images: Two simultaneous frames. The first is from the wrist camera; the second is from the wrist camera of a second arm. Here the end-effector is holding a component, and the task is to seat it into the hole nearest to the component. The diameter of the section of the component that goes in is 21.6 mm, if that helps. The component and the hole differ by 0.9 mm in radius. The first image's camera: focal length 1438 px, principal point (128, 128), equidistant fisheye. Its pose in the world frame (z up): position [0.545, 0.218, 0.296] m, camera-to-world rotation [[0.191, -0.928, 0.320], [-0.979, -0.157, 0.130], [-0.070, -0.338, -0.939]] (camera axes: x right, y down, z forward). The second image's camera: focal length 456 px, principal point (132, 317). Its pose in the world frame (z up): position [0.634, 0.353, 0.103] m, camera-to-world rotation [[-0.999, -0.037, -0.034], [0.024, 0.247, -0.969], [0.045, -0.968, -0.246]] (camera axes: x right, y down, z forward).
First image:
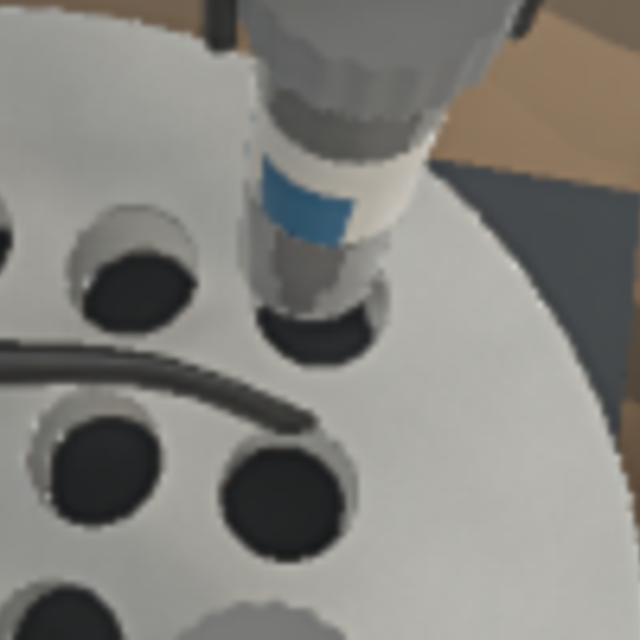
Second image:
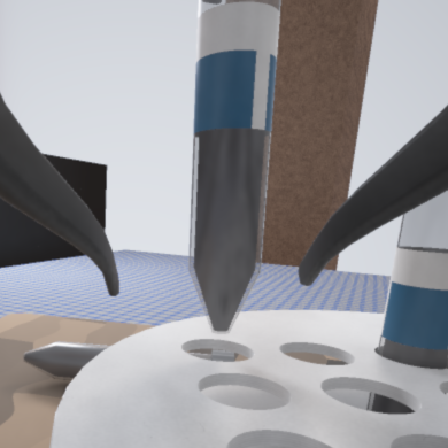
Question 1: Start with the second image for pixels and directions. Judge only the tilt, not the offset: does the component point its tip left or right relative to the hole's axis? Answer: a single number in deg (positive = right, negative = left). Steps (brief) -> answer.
Tip at (220, 332)
50 mm back along its center line: (229, 165)
If it were straight, that would be at (236, 165)
The difference has a component of 6.6 px left
At about 3.54 px/mm, that's 6.6 / 3.54 = 1.9 mm
Its top leans asin(1.9 / 50) = 2° that way, so its tip points right
So: 2
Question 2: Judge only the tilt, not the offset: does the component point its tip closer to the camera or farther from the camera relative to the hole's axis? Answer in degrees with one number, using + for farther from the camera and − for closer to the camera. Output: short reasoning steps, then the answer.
If it were straight, the component would be seen about 75° from end-on
It's seen about 75° from end-on
Its top leans 75 - 75 = 0°
So: 0
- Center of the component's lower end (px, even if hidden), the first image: (300, 285)
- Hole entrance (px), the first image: (321, 301)
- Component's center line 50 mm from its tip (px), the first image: (326, 185)
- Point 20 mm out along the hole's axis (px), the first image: (328, 272)
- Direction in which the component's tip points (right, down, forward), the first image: [0.05, 0.37, 0.93]
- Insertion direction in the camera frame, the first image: [0.07, 0.34, 0.94]
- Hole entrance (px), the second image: (217, 349)
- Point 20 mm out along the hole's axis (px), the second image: (223, 289)
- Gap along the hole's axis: 7.0 mm
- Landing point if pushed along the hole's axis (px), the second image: (218, 353)
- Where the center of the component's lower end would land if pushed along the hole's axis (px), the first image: (298, 295)
